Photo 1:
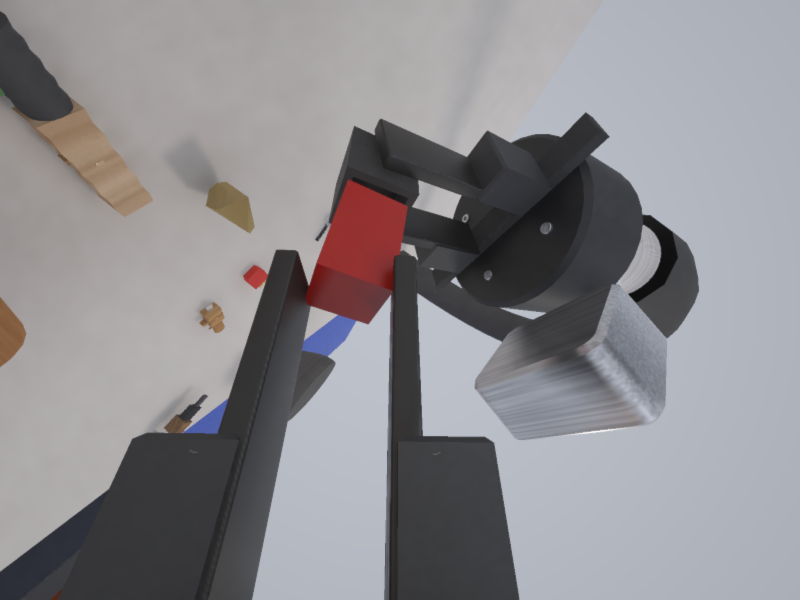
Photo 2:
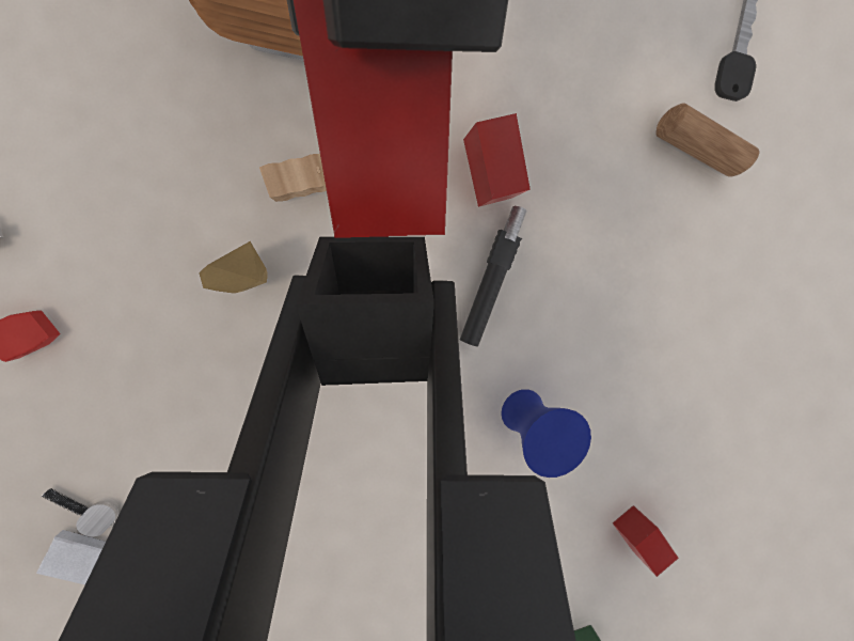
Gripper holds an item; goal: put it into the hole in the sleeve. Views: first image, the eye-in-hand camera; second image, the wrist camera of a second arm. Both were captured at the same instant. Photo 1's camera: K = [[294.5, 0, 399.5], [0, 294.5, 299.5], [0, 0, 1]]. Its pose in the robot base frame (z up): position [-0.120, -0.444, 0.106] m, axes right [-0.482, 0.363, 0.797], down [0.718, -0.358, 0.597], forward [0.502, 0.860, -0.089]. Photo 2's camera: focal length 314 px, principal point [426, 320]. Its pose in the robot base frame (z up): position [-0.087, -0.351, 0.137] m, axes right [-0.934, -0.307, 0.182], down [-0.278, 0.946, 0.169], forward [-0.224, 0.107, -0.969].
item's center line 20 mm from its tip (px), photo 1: [355, 264]

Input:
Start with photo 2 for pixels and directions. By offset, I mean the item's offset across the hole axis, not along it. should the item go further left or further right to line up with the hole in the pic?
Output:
further left

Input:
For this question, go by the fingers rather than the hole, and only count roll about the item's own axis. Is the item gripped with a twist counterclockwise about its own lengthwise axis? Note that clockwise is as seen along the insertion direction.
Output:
no
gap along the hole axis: 9.0 mm

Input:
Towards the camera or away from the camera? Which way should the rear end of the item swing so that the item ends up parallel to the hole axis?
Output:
towards
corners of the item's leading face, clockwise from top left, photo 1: [348, 179], [407, 206], [385, 245], [333, 224]
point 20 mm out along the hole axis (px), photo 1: [367, 253]
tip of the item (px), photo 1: [368, 216]

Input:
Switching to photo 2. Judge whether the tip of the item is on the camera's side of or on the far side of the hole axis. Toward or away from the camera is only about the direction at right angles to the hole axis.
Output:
far side

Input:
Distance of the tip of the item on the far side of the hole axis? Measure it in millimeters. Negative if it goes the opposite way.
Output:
+1.8
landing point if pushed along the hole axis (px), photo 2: [392, 259]
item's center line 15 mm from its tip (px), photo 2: [384, 124]
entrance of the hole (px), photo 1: [371, 209]
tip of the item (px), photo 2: [390, 218]
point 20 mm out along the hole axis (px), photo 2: [359, 158]
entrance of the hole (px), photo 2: [369, 265]
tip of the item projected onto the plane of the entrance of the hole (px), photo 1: [370, 197]
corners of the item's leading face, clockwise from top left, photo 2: [347, 204], [433, 203], [445, 234], [334, 237]

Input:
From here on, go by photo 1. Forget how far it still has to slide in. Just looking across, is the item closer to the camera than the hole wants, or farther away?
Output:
closer

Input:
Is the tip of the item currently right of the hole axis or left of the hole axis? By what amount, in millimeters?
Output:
0.8 mm left

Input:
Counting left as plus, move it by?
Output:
-0.8 mm
